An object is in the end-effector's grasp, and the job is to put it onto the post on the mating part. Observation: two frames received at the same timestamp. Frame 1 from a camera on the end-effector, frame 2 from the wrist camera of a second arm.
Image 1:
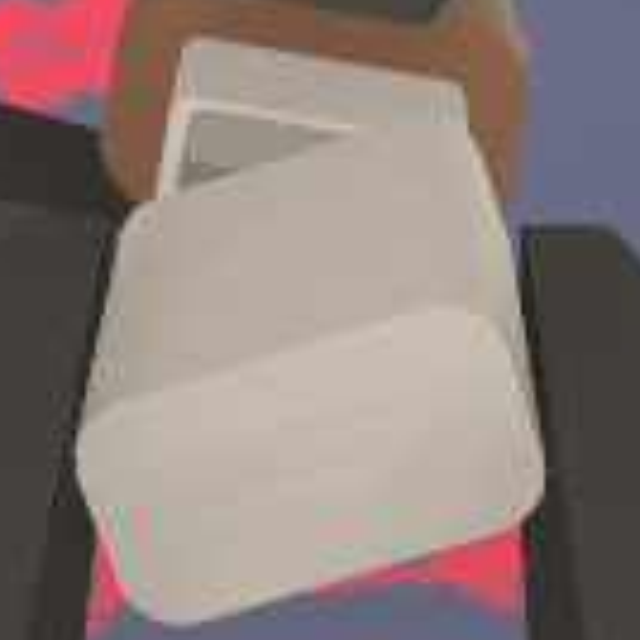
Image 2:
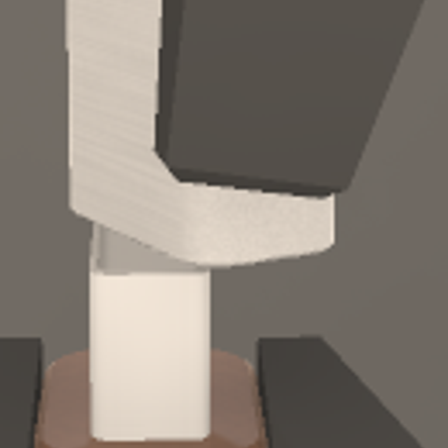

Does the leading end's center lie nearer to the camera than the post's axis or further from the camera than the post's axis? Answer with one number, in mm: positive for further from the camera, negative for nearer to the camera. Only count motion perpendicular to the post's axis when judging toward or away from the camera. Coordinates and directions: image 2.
+0.9
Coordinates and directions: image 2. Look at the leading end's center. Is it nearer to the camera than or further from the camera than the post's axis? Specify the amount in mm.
further, 0.9 mm
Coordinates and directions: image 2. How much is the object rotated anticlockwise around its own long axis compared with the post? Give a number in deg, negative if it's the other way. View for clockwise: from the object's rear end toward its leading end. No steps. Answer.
+29
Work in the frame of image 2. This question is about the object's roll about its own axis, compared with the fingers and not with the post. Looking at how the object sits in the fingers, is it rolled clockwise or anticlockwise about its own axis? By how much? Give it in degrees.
anticlockwise, 20 deg
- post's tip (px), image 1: [312, 188]
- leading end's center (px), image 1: [316, 251]
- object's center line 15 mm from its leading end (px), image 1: [313, 354]
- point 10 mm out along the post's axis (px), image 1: [310, 250]
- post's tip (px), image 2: [149, 241]
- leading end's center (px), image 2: [197, 226]
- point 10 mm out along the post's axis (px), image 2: [149, 105]
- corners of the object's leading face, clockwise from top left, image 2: [55, 206], [195, 187], [351, 249], [199, 272]
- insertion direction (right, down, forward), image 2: [0.00, 0.97, 0.25]
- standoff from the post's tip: 0.9 mm
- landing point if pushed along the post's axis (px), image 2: [197, 238]
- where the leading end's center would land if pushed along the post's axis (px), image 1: [316, 246]
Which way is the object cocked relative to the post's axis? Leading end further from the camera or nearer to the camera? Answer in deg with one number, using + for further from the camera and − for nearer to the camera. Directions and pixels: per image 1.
0
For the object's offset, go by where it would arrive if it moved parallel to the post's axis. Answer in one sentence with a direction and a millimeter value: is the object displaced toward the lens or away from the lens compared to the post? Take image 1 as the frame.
It is displaced 3.6 mm away from the lens.
